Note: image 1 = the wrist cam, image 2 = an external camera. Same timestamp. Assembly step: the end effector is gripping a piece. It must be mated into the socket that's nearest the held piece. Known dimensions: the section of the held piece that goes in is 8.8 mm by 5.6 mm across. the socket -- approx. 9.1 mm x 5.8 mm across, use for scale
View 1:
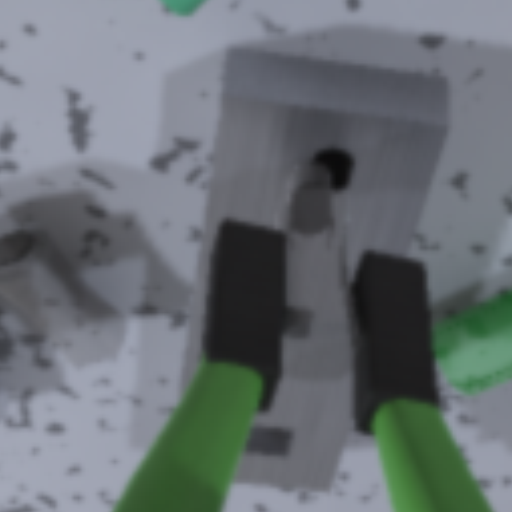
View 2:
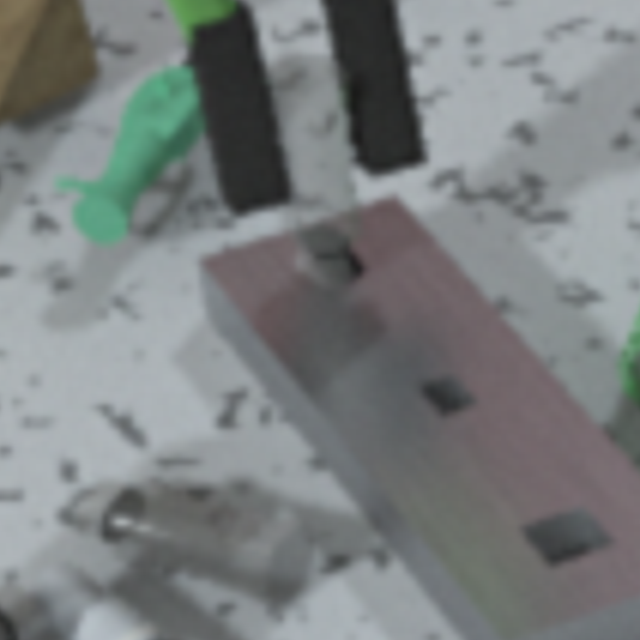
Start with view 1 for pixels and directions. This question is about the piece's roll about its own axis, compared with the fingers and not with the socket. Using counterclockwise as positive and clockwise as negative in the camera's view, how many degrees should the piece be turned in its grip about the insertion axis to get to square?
-8°

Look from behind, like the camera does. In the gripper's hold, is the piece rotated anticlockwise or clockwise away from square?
It's rotated anticlockwise by 8 degrees.

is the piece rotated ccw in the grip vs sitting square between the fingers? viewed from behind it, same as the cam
yes

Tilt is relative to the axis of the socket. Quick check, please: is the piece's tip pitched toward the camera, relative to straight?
No

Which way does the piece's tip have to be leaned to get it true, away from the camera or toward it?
Toward

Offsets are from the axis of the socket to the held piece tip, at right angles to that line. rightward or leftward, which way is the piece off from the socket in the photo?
leftward

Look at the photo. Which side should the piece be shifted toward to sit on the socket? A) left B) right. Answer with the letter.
B

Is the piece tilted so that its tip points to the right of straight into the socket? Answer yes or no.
no

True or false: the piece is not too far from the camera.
False
